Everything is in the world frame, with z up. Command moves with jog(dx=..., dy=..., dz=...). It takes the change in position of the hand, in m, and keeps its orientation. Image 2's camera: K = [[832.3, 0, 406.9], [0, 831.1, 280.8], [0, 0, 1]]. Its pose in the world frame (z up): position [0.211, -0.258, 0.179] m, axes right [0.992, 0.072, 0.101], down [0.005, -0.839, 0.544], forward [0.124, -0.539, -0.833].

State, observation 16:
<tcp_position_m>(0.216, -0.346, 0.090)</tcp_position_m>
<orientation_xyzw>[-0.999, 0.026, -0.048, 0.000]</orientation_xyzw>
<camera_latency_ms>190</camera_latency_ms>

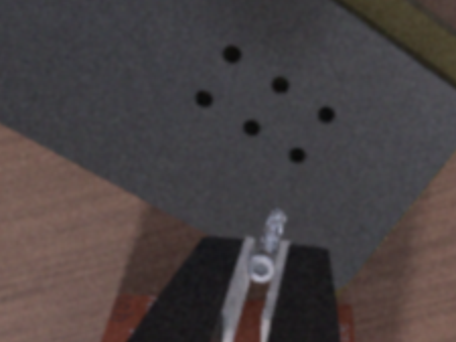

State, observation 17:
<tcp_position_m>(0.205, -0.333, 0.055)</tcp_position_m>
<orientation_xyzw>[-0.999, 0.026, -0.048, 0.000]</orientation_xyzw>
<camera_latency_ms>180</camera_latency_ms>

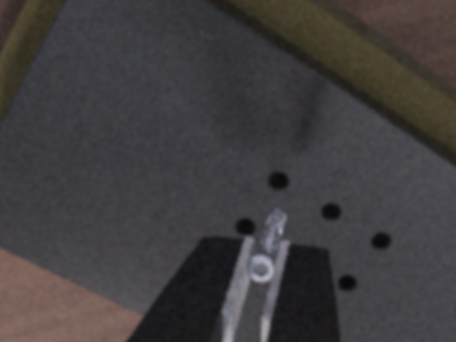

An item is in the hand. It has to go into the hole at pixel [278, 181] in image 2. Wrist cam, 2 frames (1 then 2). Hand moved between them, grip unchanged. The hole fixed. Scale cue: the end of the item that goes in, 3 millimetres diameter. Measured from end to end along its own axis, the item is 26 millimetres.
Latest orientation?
[-0.999, 0.026, -0.048, 0.000]
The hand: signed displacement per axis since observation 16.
(-0.011, 0.013, -0.035)
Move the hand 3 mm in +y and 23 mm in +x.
jog(dx=0.023, dy=0.003, dz=0.000)
